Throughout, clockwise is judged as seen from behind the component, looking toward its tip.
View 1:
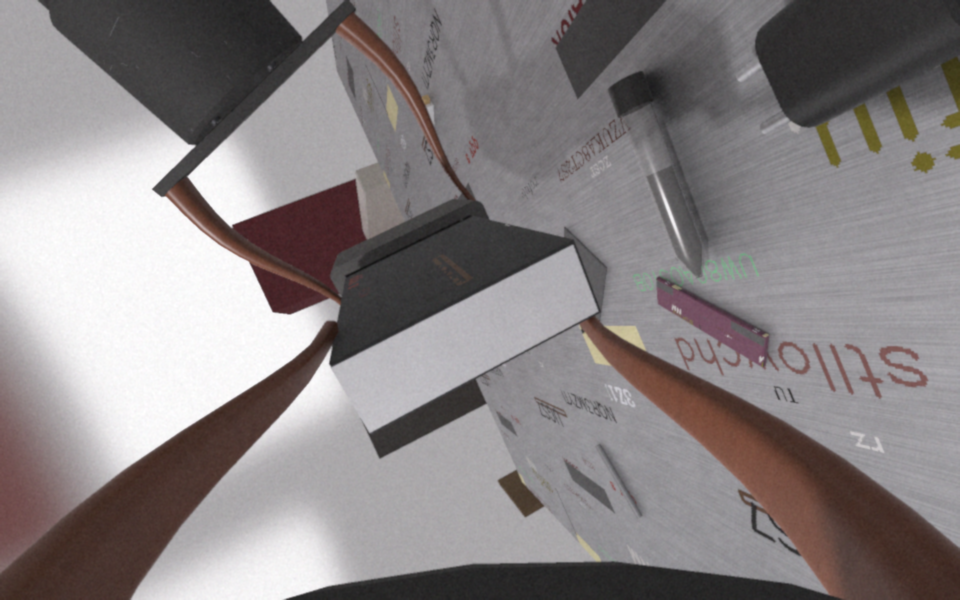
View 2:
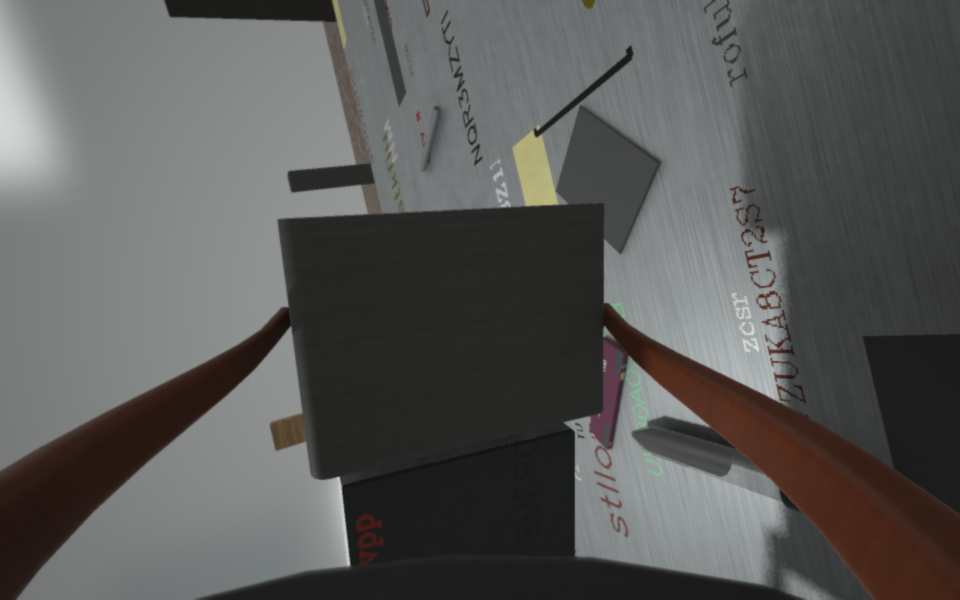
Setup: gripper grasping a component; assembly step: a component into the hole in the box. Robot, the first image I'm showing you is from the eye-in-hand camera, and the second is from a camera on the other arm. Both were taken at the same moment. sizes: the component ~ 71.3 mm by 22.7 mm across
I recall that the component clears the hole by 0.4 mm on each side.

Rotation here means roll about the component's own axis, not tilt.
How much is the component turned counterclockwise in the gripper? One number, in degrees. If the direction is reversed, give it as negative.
+22
